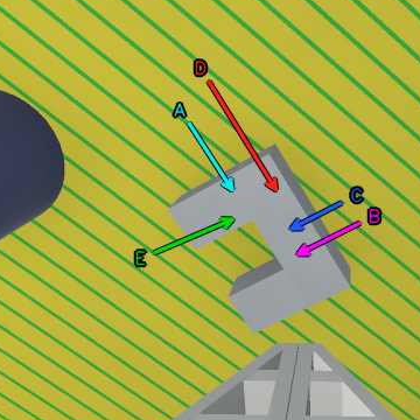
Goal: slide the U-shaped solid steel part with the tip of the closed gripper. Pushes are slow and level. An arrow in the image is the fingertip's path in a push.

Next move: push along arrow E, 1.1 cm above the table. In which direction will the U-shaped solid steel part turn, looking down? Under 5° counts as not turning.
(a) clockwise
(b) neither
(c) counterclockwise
a

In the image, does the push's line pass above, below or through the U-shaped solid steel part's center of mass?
Above it

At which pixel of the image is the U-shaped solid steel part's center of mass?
[269, 237]

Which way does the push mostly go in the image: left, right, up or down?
right

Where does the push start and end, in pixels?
From [155, 252] to [232, 219]
